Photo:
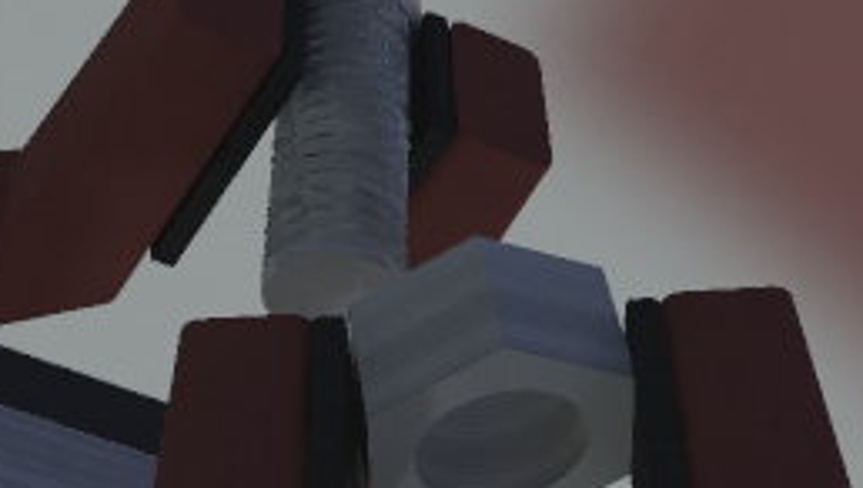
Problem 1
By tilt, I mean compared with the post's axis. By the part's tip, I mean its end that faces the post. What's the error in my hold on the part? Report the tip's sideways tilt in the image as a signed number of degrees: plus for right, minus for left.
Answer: -10°
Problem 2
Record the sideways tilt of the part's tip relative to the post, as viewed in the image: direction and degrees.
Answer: Left, 10°
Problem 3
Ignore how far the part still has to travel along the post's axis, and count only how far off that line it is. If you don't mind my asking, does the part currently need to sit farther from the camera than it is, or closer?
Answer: farther
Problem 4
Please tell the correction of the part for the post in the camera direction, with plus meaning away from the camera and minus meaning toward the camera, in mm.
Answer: +3 mm
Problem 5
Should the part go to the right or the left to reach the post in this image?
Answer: The left
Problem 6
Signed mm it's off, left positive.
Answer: -9 mm
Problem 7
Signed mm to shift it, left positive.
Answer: 9 mm
